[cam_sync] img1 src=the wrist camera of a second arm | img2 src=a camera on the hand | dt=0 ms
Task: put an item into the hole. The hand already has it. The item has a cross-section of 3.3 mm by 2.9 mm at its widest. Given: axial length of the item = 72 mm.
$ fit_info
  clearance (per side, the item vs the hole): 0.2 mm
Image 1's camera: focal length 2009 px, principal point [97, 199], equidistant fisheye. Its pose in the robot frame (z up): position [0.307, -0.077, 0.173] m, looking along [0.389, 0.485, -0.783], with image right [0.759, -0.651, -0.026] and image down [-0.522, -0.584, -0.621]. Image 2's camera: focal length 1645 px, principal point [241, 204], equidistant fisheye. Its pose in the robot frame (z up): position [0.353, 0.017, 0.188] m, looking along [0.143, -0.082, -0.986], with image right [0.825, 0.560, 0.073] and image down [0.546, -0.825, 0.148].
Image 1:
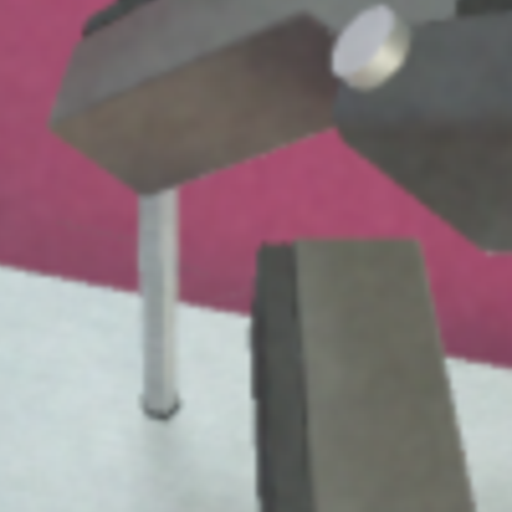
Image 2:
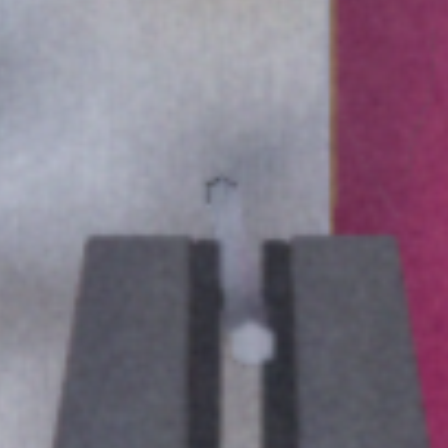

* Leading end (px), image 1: [160, 400]
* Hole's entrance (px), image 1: [160, 402]
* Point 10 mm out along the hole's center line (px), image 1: [159, 351]
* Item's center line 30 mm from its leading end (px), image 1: [156, 218]
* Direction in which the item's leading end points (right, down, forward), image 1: [0.04, 0.59, 0.80]
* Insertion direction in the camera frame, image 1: [0.05, 0.56, 0.82]
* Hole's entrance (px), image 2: [220, 195]
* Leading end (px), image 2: [222, 194]
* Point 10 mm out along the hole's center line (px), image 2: [219, 209]
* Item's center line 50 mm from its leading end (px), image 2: [238, 283]
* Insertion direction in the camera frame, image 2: [0.00, -0.15, 0.99]
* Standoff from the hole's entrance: 0.2 mm
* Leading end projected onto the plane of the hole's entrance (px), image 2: [222, 194]
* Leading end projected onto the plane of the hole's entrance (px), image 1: [160, 401]

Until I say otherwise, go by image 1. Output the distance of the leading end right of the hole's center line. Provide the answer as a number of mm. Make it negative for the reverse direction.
-0.1

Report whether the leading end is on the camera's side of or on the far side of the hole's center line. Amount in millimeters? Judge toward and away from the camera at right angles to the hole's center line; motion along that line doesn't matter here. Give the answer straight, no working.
Far side, 0.2 mm

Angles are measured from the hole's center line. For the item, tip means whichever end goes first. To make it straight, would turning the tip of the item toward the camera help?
No

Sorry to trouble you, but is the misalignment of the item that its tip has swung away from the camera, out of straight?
No

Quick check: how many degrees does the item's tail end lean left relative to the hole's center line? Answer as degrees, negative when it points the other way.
-0.6

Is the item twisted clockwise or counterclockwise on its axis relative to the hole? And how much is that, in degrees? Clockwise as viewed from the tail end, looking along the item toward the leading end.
Unclear from this view: probably between 15.0° clockwise and 19.0° counterclockwise. I'd look again from closer, or from another side.

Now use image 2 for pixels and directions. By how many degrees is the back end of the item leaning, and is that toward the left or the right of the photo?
2.2°, toward the right.

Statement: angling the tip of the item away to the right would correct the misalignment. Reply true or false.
true
